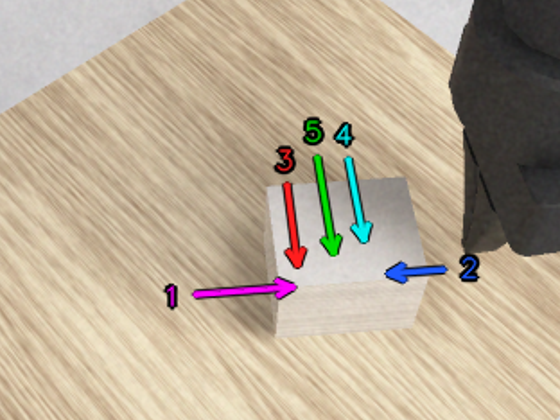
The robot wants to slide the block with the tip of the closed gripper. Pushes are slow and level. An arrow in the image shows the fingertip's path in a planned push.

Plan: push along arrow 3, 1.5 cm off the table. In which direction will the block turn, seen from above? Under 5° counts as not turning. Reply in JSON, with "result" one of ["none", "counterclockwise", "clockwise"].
{"result": "counterclockwise"}
